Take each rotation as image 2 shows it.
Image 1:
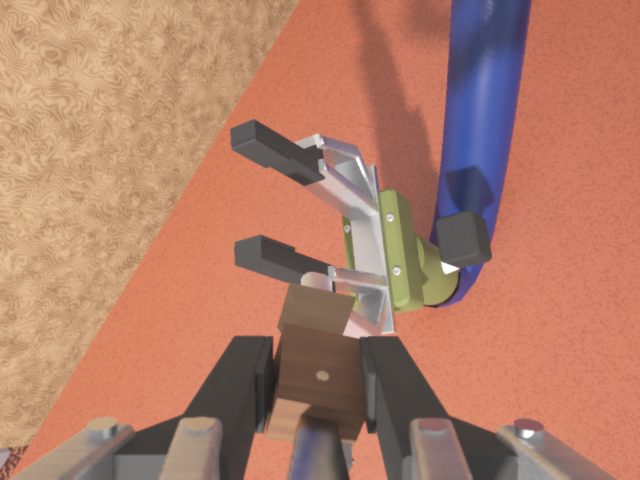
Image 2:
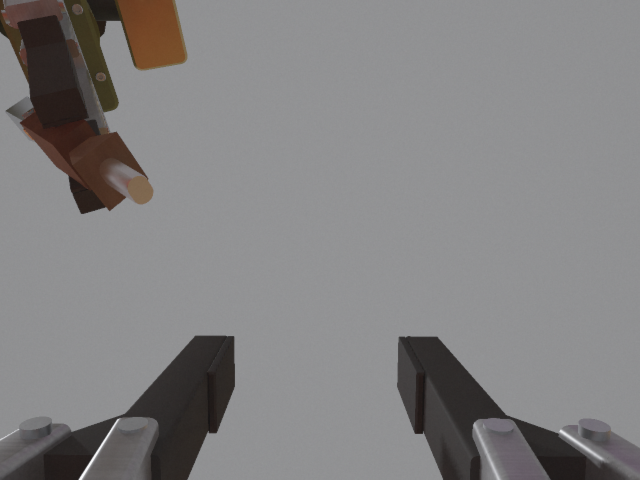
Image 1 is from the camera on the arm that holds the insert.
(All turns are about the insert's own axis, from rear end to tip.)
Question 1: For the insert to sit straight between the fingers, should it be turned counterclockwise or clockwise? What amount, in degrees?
Clockwise, 14.5 deg

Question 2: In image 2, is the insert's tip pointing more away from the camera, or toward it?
Toward

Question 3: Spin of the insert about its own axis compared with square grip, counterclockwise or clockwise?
Counterclockwise
